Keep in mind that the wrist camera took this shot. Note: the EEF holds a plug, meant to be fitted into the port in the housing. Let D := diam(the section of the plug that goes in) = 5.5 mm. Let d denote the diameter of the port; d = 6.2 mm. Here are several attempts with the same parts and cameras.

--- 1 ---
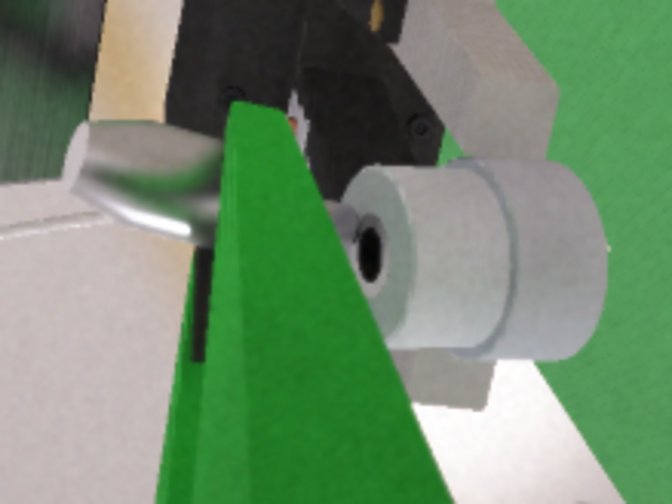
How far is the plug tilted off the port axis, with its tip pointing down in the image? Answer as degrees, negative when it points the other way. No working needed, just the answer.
12

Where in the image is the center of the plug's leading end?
[352, 231]

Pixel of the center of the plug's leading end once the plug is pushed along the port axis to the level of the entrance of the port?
[356, 231]

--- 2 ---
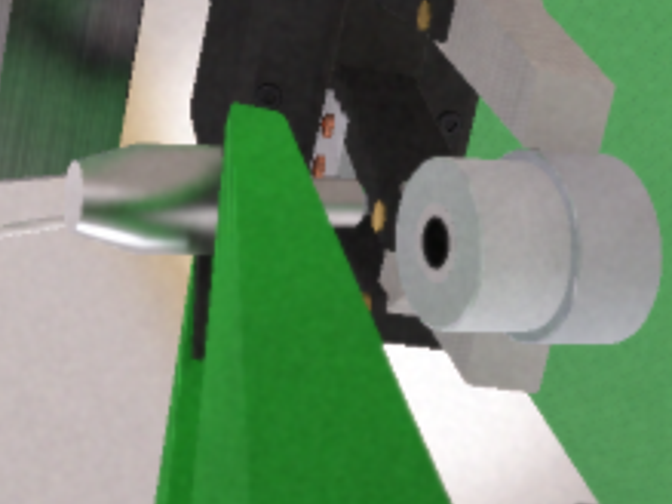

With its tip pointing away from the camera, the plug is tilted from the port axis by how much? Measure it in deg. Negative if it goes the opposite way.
-2

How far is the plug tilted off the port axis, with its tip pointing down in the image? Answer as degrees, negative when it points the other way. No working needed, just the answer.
-1

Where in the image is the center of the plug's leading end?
[359, 202]

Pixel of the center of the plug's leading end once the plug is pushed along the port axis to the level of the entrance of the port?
[436, 205]

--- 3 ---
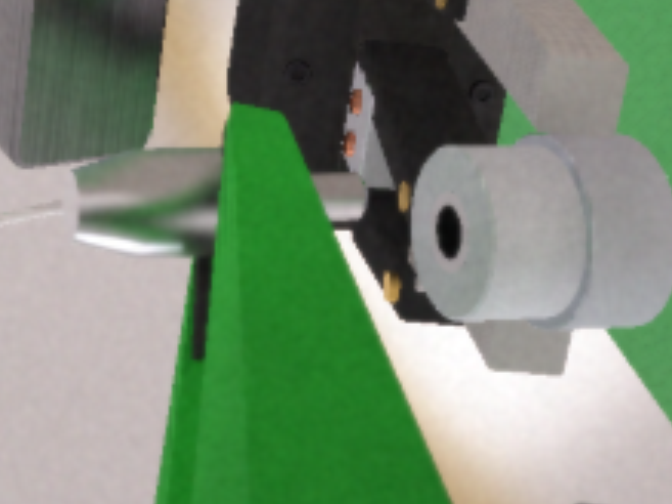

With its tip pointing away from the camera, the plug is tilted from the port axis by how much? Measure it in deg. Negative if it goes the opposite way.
-1

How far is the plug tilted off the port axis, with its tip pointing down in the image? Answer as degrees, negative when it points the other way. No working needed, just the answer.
-1

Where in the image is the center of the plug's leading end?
[361, 195]

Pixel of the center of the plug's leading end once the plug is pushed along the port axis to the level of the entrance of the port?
[442, 194]
